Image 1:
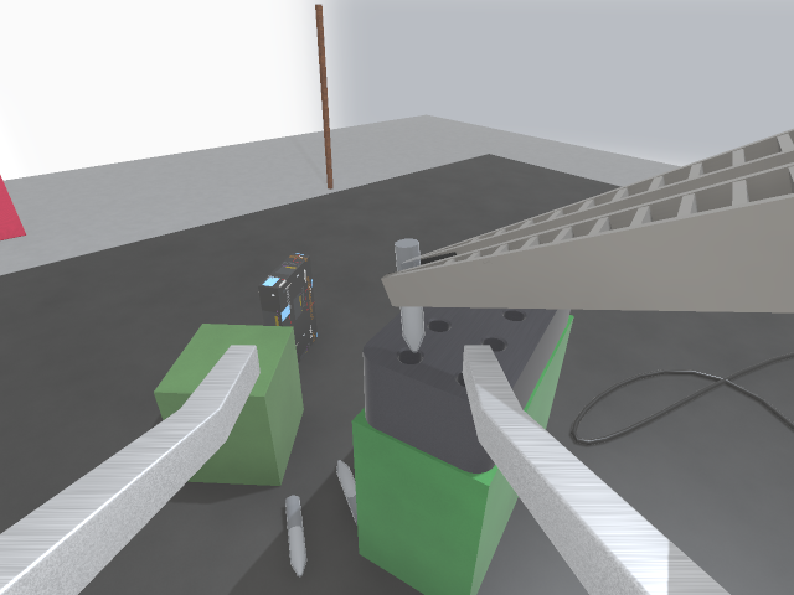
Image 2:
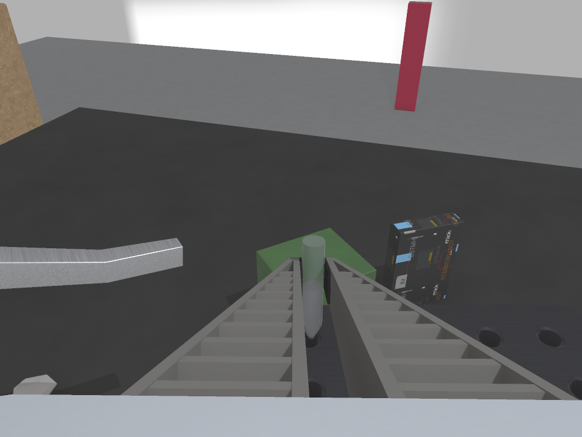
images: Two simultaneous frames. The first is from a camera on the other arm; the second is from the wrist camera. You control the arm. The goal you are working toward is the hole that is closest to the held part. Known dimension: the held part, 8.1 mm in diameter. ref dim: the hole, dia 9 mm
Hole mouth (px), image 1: (410, 355)
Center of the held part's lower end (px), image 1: (414, 351)
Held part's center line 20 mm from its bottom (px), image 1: (411, 304)
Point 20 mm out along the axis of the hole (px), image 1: (411, 310)
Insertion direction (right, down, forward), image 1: [-0.01, 0.86, 0.52]
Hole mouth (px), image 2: (308, 337)
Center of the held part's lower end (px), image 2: (311, 337)
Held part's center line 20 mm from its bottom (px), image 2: (312, 295)
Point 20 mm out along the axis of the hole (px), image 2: (309, 300)
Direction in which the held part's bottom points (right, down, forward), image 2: [0.00, 0.89, 0.45]
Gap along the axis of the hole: 1.9 mm
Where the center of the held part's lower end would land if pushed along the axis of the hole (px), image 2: (310, 340)
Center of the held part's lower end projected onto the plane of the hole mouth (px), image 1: (414, 355)

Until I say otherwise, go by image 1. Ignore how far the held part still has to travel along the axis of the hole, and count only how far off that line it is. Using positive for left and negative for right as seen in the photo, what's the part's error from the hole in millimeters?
-1.7 mm

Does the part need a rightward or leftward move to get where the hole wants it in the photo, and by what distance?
Leftward, 1.7 mm

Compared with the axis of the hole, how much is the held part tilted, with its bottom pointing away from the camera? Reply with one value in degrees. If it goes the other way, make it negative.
-3

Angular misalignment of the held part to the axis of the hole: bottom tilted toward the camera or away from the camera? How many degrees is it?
Toward, 3 degrees

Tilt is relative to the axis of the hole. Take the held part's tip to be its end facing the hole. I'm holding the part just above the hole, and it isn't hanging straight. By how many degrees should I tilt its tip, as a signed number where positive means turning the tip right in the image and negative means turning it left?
-5°

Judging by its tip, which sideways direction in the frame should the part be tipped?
Left
